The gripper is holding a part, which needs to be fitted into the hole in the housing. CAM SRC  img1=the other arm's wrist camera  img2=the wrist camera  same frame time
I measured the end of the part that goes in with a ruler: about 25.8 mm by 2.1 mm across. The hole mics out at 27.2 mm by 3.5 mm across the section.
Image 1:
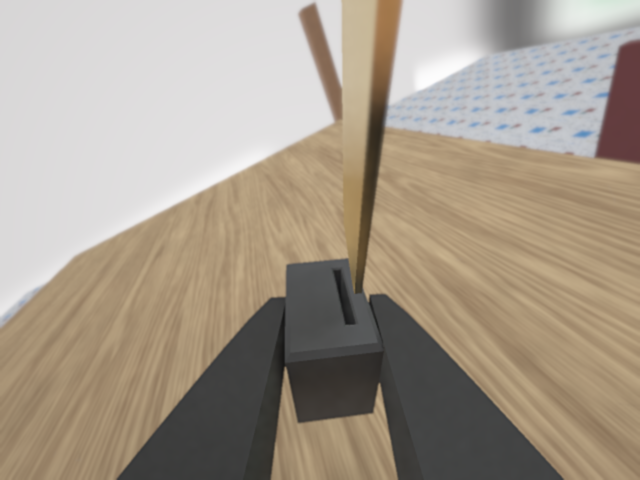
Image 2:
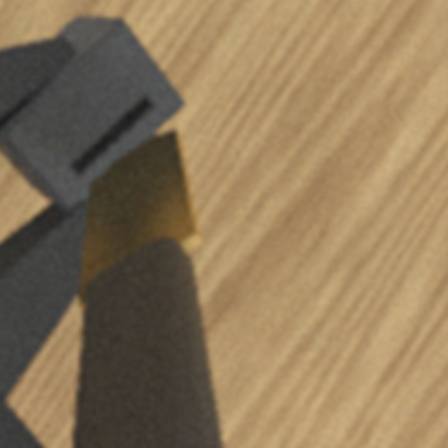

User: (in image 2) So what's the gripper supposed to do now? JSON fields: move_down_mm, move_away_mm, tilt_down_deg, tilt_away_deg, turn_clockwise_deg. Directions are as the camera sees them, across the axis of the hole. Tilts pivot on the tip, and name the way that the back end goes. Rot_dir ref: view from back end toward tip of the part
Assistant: {"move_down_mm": -1.3, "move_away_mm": -2.2, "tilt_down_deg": -16, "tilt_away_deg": 14, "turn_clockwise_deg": -3}
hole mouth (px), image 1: (343, 292)
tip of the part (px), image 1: (351, 266)
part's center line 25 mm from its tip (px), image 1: (353, 220)
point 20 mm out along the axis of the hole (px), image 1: (344, 248)
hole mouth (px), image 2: (113, 135)
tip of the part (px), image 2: (134, 150)
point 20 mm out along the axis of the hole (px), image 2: (139, 146)
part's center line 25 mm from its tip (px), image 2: (135, 185)
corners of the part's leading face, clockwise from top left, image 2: (113, 161), (153, 135), (155, 138), (115, 164)
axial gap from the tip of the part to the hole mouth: 12 mm
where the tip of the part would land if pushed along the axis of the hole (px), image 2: (118, 143)
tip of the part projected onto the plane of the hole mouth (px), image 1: (350, 292)
